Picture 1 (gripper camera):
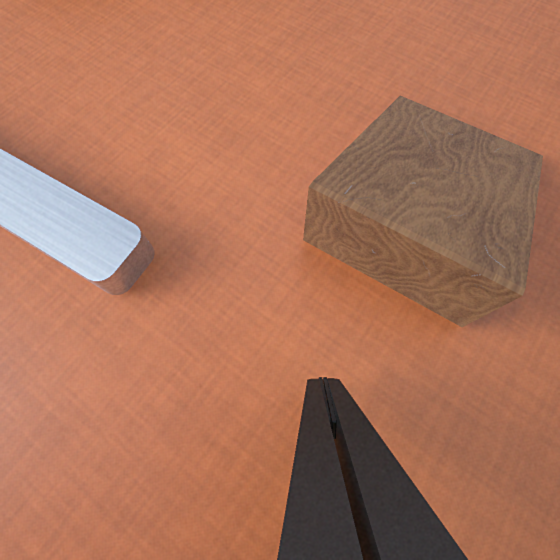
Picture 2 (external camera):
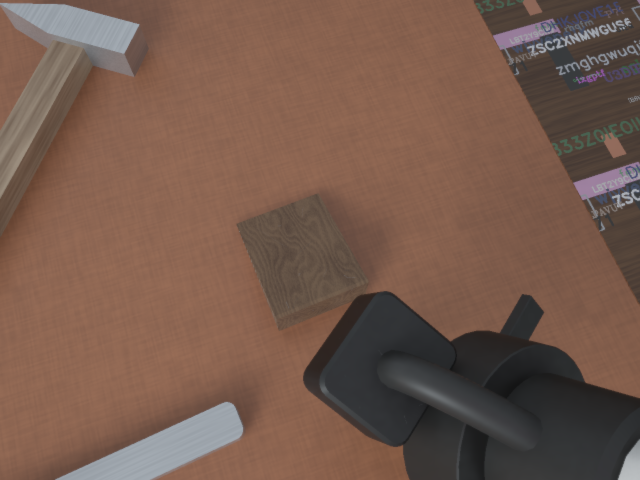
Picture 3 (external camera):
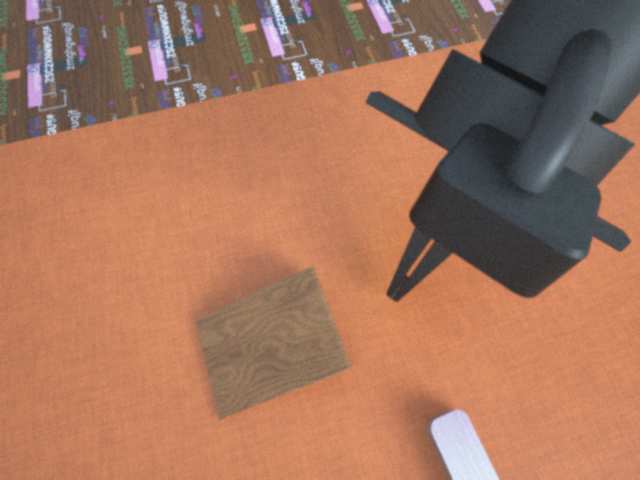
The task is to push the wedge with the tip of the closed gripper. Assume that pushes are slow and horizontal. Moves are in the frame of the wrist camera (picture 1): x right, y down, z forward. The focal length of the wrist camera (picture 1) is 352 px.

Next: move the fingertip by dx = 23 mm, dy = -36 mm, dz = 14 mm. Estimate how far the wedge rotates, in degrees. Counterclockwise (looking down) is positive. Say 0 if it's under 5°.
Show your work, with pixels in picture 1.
The push goes from [322, 384] to [395, 247].
In picture 1, it goes mostly up.
The center of mass is at [424, 203].
The push's line passes through the center of mass.
Pushing up, through the center of mass, slides it with almost no turn.
Answer: 0

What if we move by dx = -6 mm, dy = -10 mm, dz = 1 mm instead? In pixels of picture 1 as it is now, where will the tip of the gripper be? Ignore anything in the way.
[297, 345]
